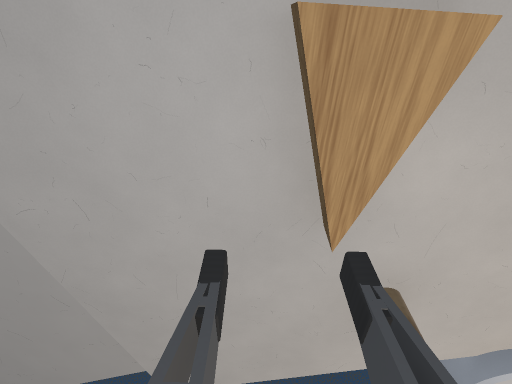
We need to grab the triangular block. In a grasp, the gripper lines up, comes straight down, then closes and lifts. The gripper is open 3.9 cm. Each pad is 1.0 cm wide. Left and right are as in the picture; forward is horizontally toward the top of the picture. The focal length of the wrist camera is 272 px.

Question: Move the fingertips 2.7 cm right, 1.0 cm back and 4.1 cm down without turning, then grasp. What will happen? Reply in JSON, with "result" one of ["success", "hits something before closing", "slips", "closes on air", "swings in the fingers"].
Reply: {"result": "success"}

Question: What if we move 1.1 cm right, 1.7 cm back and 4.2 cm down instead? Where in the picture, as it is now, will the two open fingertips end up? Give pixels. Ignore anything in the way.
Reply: (259, 223) and (336, 224)

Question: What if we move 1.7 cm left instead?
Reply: (176, 262) and (290, 263)
